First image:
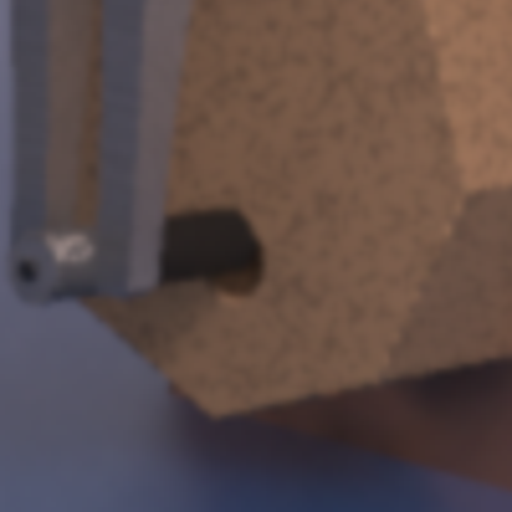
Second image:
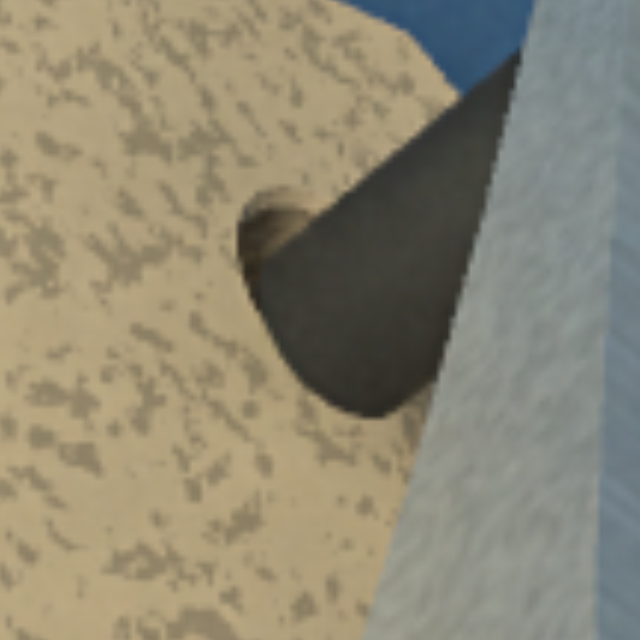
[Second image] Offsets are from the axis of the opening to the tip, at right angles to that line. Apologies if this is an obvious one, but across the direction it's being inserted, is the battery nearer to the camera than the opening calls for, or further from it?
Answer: nearer
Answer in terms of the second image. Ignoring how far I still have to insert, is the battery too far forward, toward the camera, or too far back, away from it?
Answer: It's too far forward.
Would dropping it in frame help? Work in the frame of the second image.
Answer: No
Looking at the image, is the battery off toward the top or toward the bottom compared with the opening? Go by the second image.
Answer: It's off toward the bottom of the image.
